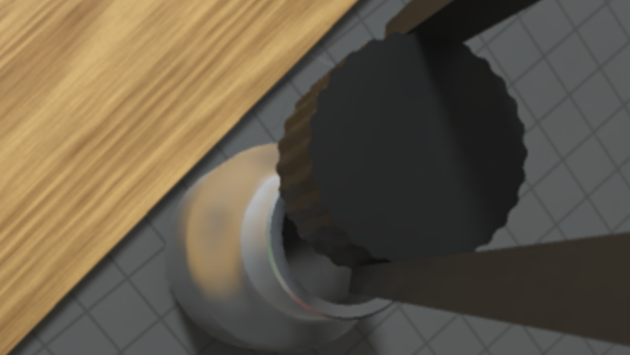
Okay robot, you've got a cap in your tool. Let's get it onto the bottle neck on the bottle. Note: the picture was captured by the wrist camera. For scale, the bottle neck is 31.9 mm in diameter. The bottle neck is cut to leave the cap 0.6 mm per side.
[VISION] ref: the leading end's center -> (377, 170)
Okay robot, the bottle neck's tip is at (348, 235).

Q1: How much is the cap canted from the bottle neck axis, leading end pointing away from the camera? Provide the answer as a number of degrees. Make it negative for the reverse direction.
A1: 2

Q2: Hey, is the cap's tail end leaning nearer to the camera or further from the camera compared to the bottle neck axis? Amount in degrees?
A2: nearer, 2 deg

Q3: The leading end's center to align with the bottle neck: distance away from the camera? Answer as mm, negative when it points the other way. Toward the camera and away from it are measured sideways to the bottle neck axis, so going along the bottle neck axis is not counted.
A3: -4

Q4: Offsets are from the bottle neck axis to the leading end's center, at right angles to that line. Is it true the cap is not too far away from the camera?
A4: No

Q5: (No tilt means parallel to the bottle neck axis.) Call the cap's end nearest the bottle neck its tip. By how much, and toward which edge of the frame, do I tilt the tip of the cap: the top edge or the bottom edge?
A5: 2° toward the top edge

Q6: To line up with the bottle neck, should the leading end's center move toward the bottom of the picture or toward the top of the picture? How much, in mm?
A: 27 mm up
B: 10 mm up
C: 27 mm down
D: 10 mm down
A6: D

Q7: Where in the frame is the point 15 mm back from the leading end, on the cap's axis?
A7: (411, 154)

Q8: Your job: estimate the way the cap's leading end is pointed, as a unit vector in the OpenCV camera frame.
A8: [-0.24, -0.03, 0.97]

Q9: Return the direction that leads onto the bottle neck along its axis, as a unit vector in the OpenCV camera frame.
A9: [-0.27, -0.05, 0.96]

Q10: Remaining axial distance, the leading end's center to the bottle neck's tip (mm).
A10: 10 mm

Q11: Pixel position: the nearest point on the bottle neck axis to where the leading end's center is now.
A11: (368, 231)

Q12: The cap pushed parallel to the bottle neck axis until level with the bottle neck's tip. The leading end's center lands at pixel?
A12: (355, 178)
